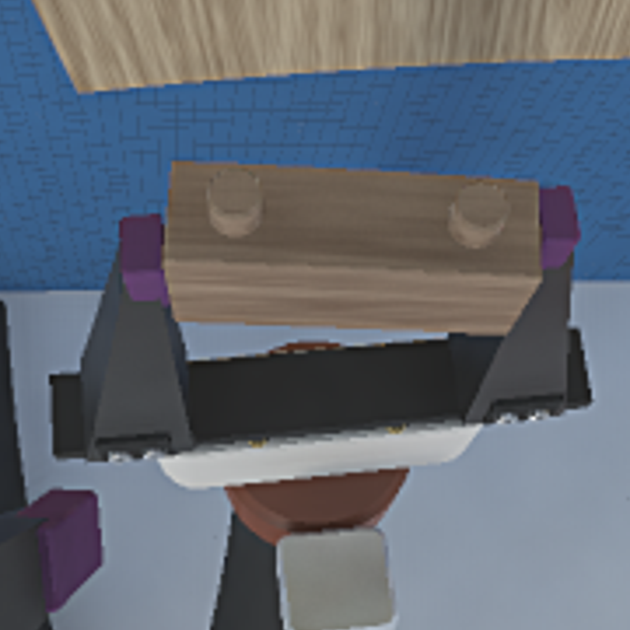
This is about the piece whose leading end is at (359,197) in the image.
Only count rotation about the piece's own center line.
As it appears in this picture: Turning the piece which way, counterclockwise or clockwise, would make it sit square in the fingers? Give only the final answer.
Counterclockwise
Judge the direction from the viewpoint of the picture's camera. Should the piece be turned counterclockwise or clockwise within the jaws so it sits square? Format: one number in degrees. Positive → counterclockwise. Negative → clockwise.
7.6
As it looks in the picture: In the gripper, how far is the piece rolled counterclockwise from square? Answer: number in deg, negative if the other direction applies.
-7.6
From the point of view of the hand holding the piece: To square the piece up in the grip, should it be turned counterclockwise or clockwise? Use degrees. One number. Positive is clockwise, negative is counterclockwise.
7.6
